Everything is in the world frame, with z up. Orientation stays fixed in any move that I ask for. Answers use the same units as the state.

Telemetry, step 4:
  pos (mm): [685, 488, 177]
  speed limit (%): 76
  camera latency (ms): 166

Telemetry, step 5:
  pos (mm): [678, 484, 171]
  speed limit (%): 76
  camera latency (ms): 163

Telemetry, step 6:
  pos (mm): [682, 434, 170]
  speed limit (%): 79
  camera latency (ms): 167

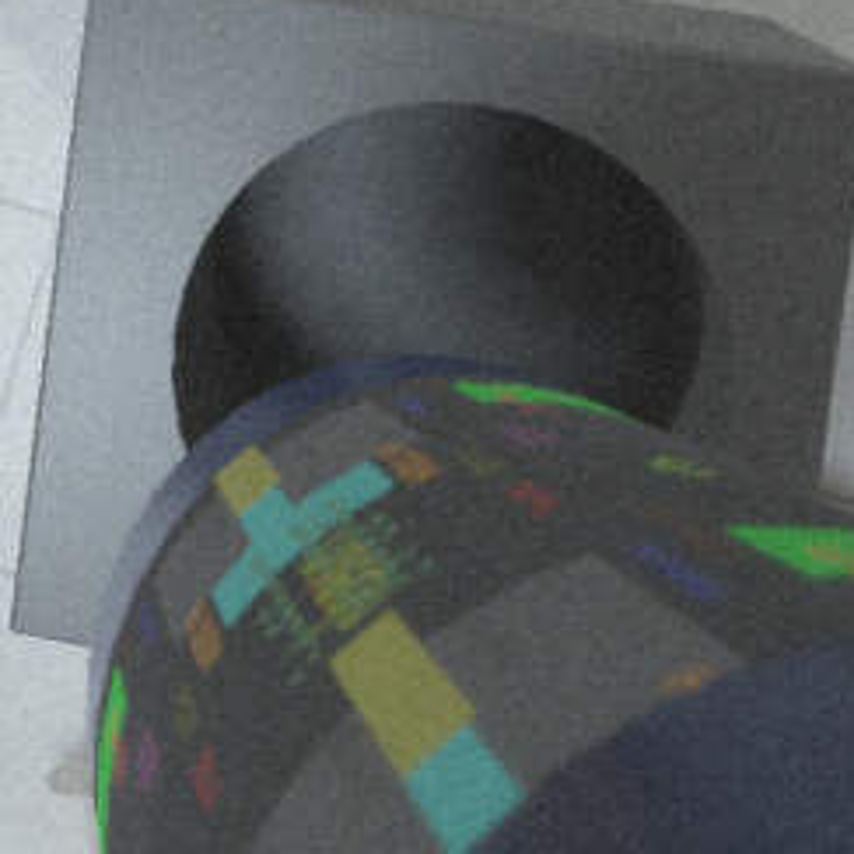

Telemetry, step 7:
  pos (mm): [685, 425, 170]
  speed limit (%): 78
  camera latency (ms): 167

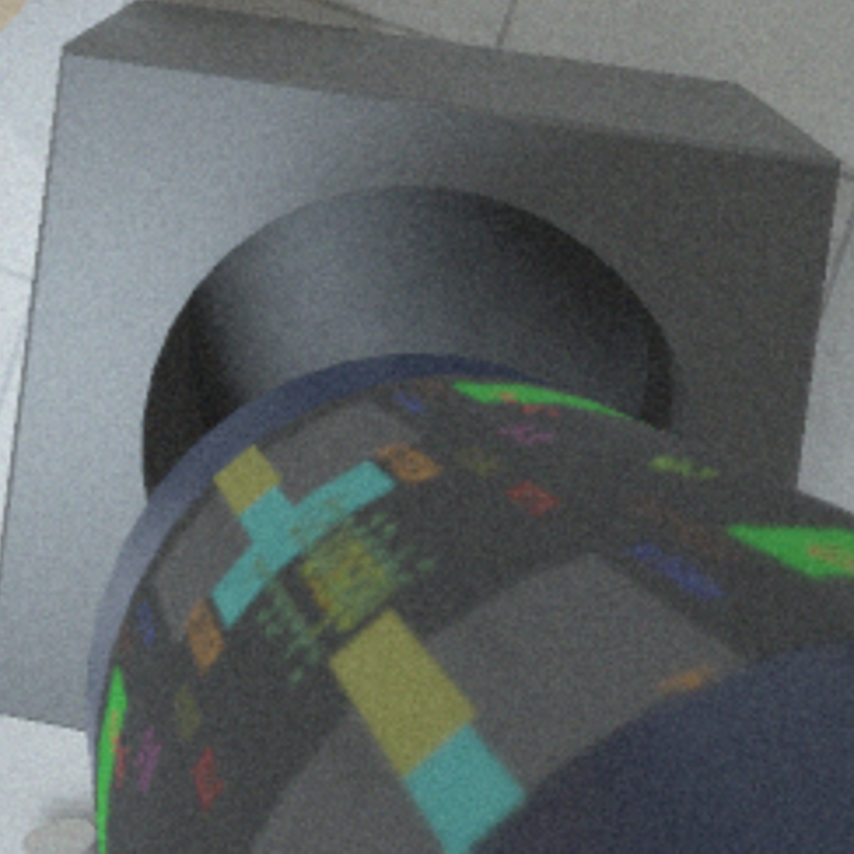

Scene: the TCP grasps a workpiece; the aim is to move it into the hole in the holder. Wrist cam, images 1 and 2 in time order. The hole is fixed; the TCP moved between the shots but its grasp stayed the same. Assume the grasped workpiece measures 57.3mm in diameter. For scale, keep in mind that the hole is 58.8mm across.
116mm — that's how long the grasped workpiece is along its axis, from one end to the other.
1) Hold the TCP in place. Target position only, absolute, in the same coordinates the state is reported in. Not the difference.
[685, 425, 170]
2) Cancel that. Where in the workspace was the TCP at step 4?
[685, 488, 177]
